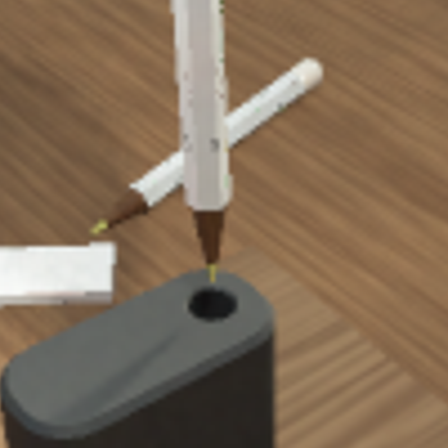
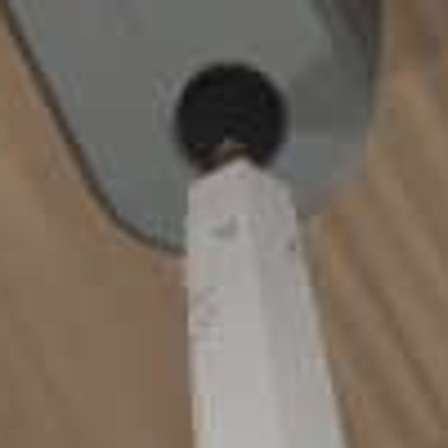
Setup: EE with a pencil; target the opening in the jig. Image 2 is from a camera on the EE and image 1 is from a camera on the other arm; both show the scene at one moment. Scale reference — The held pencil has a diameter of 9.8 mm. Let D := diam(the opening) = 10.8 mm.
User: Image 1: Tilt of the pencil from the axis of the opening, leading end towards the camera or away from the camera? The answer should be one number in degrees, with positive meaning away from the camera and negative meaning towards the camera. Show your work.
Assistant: If it were straight, the pencil would be seen about 50° from end-on
It's seen about 57° from end-on
Its back end leans 57 - 50 = 7° away from the camera, so its leading end points towards the camera
Answer: -7
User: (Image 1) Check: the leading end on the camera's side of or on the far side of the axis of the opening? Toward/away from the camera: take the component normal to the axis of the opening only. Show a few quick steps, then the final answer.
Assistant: Image 1: leading end at [212, 280], opening at [211, 303]
Image 2: leading end at [228, 144], opening at [227, 121]
Let g be the gap along the axis, d the offset away from image 1's camera, and s the offset to the right in image 1
s ≈ 0.3 mm
In image 1 it looks 5.0 mm out along the axis: 0.75 g + 0.66 d = 5.0
In image 2 it looks 0.8 mm across the axis (right is positive): 0.98 d + 0.19 s = 0.8
Solving: g = 6.0 mm, d = 0.8 mm
Answer: Far side
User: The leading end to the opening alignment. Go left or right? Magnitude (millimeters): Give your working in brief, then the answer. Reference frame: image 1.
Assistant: Leading end at [212, 280], opening at [211, 303]
Gap along the axis ≈ 6.1 mm
Pushed straight in, it lands at [213, 301]
Its miss has a component of 1.3 px right
Scale that way ≈ 4.43 px/mm
Offset = 1.3 / 4.43 = 0.3 mm
Answer: 0.3 mm left
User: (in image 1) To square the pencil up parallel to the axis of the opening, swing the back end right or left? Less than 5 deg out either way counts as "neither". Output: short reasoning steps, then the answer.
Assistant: Leading end at [212, 280]
50 mm back along its center line: [201, 76]
If it were straight, that would be at [208, 91]
The difference has a component of 7.3 px left
At about 4.89 px/mm, that's 7.3 / 4.89 = 1.5 mm
Its back end leans asin(1.5 / 50) = 2° that way, so its leading end points right
Answer: neither
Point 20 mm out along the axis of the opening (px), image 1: [210, 233]
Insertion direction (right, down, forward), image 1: [0.01, 0.83, 0.56]
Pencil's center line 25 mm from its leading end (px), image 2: [239, 235]
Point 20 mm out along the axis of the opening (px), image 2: [204, 189]
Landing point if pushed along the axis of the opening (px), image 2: [234, 125]
